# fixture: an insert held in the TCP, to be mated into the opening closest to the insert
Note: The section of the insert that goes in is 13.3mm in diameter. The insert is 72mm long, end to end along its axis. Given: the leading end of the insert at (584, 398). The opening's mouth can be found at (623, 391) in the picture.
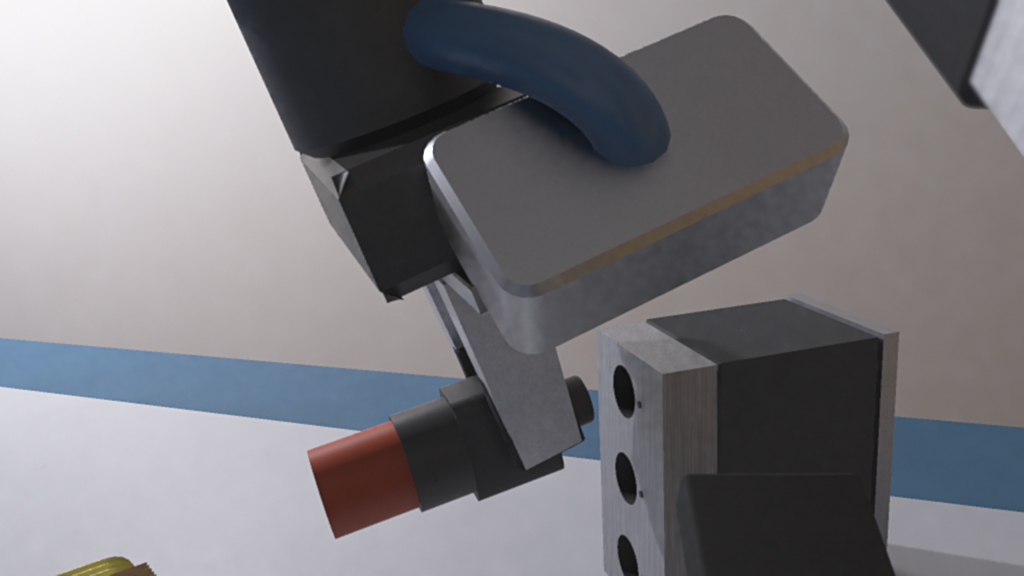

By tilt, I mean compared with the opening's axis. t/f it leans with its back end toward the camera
false
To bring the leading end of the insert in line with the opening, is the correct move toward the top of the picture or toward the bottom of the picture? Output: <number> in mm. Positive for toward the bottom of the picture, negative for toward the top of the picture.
0.0
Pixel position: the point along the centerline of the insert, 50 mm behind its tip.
(405, 463)
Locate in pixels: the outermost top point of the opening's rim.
(618, 364)
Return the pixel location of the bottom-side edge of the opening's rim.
(628, 418)
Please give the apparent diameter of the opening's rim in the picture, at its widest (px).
55 px
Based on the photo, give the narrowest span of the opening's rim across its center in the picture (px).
20 px
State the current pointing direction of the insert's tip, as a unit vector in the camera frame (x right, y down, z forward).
[0.93, -0.31, 0.22]
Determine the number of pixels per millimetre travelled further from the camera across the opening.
1.4
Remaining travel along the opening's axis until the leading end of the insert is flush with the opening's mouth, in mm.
11.6 mm
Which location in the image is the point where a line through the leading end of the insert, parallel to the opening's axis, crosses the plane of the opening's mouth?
(624, 391)
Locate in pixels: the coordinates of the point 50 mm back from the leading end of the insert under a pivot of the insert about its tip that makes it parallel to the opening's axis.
(399, 429)
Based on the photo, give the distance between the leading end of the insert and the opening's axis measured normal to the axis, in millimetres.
0.4 mm
